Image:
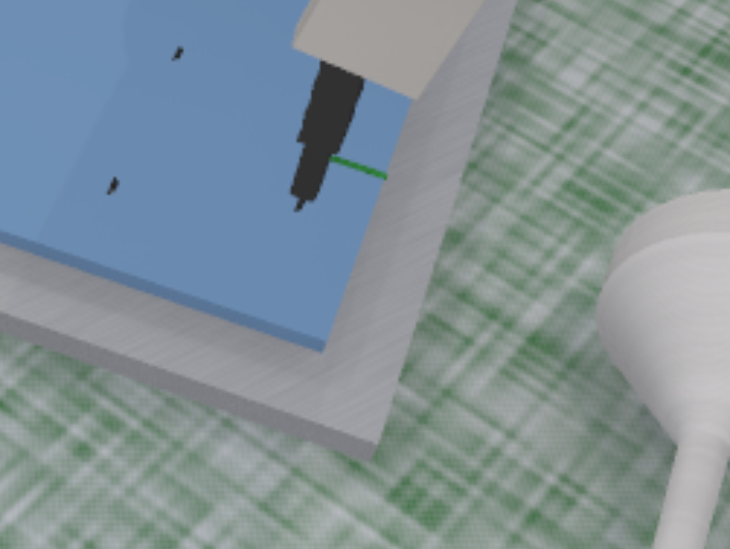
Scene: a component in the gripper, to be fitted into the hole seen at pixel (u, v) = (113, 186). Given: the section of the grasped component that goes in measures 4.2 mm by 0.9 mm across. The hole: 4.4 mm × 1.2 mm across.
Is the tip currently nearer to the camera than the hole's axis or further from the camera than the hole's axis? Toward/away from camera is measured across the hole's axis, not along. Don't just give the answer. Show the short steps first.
Tip at (301, 203), hole at (113, 186)
Gap along the axis ≈ 19.8 mm
Pushed straight in, it lands at (274, 285)
Its miss has a component of 58.6 px nearer to the camera
Scale that way ≈ 4.36 px/mm
Offset = 58.6 / 4.36 = 13.4 mm
So: nearer

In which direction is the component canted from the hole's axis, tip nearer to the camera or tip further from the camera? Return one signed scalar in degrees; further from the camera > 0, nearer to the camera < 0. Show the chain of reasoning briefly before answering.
If it were straight, the component would be seen about 45° from end-on
It's seen about 39° from end-on
Its rear end leans 45 - 39 = 6° nearer to the camera, so its tip points further from the camera
So: +6

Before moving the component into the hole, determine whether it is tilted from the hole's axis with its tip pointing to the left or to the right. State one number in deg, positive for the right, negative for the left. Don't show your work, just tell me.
+1

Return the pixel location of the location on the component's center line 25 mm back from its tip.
(335, 96)

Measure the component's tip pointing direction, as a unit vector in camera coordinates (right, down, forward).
[-0.02, 0.53, 0.85]

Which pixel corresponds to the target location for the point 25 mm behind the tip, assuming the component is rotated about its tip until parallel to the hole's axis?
(339, 84)
